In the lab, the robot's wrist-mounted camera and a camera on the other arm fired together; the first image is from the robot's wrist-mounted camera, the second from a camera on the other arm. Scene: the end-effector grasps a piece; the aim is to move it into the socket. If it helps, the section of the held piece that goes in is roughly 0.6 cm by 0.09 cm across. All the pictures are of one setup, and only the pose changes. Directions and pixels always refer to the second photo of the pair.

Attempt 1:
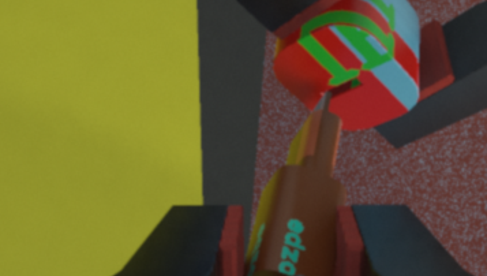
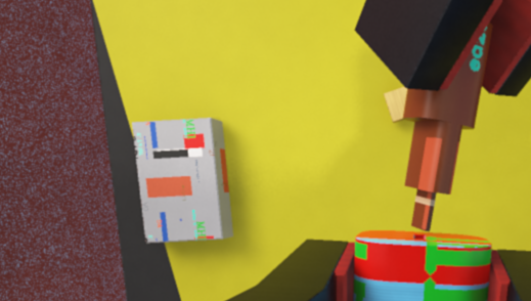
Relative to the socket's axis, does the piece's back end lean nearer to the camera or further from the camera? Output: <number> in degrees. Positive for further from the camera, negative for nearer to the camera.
0

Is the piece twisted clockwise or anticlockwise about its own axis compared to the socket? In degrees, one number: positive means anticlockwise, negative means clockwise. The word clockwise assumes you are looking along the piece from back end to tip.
+28

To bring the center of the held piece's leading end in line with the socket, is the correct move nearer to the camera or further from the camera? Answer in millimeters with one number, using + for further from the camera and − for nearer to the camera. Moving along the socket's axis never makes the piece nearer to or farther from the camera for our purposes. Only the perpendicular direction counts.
-4

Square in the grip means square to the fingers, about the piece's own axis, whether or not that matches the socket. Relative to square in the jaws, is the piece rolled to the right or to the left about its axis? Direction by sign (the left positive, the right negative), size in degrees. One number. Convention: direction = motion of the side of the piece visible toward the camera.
+22

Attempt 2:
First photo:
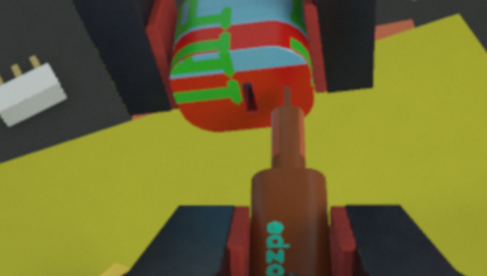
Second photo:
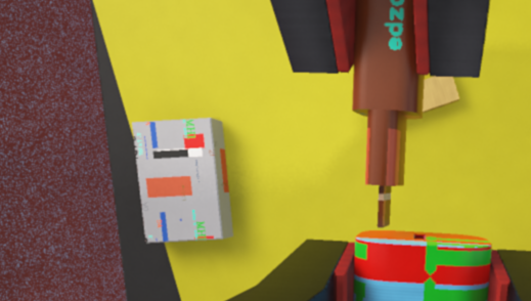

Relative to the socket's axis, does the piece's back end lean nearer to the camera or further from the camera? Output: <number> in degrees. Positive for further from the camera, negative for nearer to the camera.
0

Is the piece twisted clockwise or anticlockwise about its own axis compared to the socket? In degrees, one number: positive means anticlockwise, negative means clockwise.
-8

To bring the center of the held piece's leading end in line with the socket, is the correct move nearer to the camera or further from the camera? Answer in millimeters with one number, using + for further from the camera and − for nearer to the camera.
0

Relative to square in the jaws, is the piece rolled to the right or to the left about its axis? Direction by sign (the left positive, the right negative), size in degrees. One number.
0

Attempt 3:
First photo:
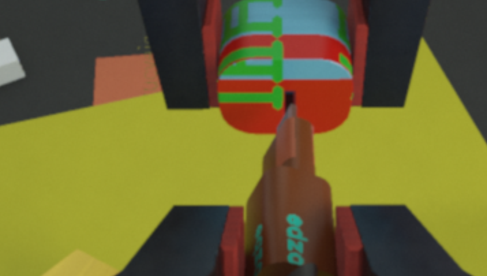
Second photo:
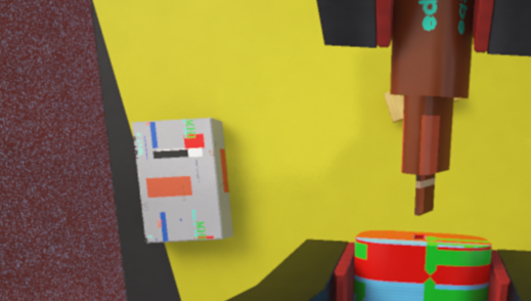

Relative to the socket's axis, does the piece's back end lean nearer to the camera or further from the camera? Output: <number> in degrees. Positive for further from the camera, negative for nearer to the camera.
-8

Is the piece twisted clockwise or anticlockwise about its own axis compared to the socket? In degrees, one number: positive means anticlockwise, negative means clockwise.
-24

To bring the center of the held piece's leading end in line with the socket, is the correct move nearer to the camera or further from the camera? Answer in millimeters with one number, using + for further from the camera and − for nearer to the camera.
+2

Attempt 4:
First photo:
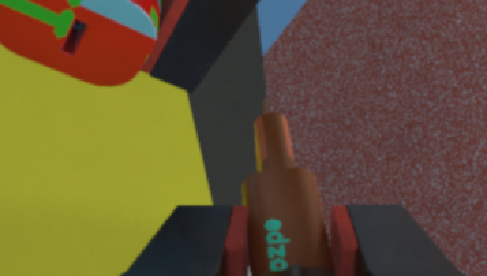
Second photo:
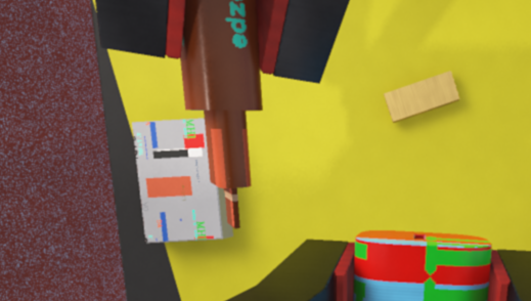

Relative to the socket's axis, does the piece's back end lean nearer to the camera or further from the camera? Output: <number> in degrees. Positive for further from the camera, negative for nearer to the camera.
-6

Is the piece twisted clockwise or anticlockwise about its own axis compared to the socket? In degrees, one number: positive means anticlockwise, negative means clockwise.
+32
